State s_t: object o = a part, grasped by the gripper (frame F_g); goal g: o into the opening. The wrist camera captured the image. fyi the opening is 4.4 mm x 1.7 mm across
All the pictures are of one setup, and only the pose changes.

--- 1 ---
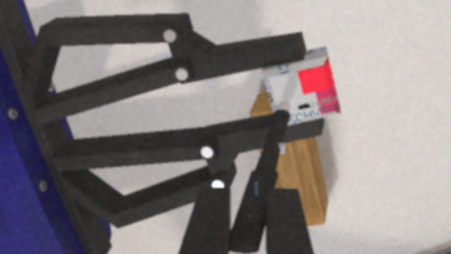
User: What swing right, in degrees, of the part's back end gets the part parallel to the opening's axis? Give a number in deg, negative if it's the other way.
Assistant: 5
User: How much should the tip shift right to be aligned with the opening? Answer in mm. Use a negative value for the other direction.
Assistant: 6.6
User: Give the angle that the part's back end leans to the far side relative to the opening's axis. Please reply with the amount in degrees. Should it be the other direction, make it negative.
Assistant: 1
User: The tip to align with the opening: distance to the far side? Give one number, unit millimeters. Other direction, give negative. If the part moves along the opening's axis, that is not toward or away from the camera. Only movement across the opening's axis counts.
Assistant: 1.8
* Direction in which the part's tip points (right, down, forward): [0.15, -0.37, 0.92]

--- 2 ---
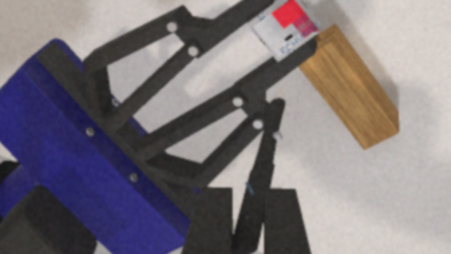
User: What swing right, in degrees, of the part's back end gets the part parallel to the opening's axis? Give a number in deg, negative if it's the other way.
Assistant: 1
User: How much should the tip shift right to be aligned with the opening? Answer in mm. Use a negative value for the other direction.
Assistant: -1.1
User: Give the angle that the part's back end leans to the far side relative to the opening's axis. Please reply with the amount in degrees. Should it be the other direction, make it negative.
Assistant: 1
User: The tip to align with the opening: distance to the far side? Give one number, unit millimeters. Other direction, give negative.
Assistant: -0.4
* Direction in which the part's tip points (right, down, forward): [0.13, -0.43, 0.89]

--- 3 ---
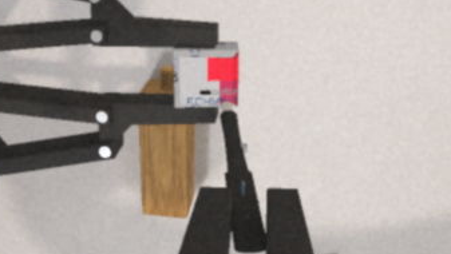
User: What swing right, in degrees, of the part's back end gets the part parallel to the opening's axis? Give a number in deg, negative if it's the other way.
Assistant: -2
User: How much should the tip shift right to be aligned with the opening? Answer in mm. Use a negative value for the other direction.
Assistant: -7.6
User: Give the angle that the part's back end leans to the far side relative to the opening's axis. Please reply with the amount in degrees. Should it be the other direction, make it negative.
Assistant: 2
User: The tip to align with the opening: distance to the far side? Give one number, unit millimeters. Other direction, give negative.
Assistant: -0.7
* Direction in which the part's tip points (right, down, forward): [-0.11, -0.36, 0.93]

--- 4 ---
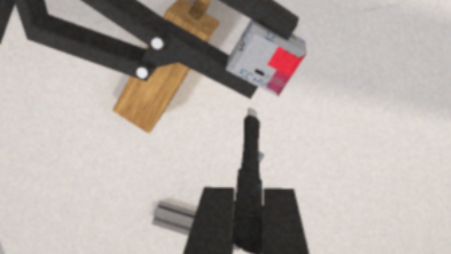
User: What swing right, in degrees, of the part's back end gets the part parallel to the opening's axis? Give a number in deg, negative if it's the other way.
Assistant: -1
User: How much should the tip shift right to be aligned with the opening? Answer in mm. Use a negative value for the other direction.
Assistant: 1.5
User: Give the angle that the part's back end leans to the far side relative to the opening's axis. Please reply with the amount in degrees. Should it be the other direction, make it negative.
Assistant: -8
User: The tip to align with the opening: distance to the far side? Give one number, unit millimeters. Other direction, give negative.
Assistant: -3.4
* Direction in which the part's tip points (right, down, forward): [0.00, -0.33, 0.94]

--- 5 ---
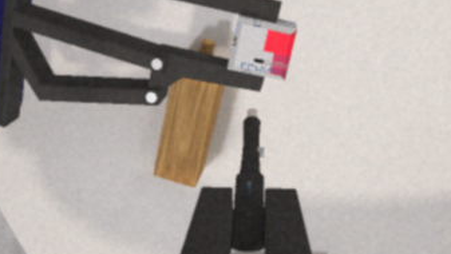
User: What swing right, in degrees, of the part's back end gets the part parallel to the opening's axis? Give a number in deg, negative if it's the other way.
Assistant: 0
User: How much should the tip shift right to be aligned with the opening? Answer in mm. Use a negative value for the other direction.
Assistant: 2.0
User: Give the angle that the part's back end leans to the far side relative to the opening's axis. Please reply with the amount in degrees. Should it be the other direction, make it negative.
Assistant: 0
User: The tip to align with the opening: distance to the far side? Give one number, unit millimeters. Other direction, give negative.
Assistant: -10.1
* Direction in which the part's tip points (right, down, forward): [0.00, -0.33, 0.94]

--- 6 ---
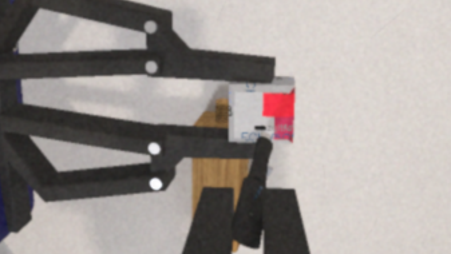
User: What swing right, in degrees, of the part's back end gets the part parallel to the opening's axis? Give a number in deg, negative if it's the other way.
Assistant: 2
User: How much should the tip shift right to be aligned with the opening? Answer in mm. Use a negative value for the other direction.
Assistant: -2.4
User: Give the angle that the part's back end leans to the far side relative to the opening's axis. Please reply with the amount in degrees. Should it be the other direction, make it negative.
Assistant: -4
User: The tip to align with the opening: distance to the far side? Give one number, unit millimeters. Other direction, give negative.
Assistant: -1.3
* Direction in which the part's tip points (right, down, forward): [0.06, -0.21, 0.98]

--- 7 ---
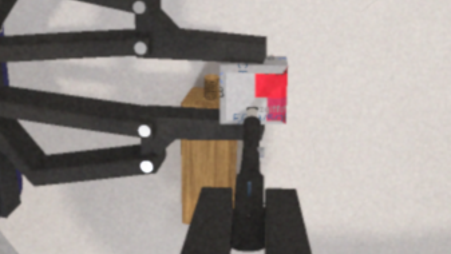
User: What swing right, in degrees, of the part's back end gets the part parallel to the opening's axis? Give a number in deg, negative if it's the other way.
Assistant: 0
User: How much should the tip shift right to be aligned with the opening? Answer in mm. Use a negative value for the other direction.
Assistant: 0.0
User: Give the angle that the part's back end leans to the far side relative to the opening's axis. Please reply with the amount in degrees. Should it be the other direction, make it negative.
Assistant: 0
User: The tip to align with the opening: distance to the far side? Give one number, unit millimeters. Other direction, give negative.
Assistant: 0.0
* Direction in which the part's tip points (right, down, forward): [0.00, -0.33, 0.94]

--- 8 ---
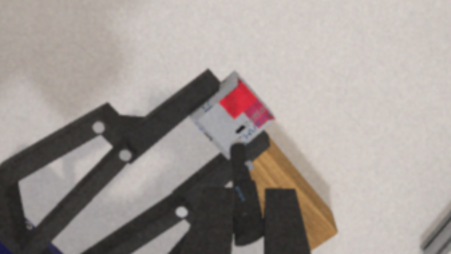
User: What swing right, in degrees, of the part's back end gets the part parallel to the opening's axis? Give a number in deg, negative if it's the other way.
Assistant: 1
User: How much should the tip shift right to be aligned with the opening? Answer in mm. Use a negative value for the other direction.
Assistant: 2.5
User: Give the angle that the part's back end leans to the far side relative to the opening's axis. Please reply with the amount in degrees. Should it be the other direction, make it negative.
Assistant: -3
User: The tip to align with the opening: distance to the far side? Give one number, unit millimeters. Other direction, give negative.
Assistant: -1.3
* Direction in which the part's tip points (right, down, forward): [-0.07, -0.18, 0.98]
